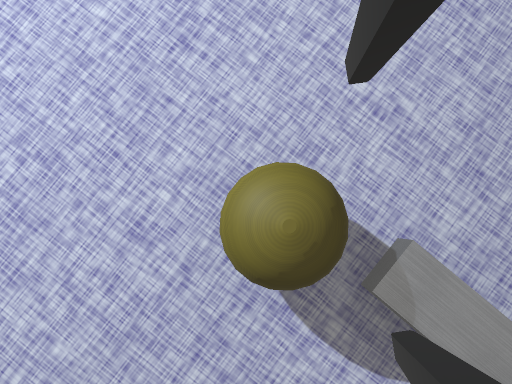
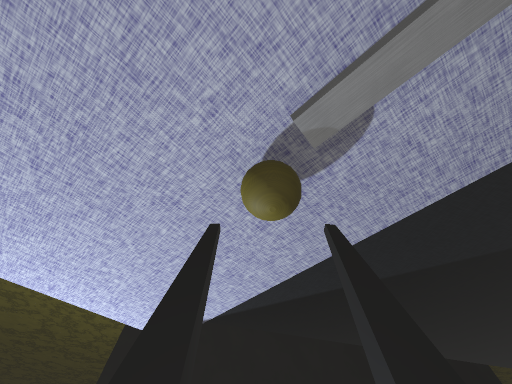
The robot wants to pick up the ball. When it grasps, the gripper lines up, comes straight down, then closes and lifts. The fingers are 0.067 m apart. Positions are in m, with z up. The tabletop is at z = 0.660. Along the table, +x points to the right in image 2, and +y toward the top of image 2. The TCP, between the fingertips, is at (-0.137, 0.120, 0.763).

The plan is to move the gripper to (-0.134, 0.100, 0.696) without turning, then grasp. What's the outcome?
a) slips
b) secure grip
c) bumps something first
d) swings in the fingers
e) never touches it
b

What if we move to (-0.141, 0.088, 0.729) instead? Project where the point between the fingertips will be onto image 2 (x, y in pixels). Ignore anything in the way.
(263, 226)

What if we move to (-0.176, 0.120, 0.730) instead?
(219, 197)

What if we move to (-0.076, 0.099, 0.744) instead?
(347, 230)

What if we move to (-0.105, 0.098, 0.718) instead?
(304, 209)

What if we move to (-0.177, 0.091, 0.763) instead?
(215, 256)

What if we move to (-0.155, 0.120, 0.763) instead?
(243, 226)

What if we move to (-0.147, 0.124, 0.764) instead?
(256, 224)

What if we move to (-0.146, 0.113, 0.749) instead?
(257, 220)
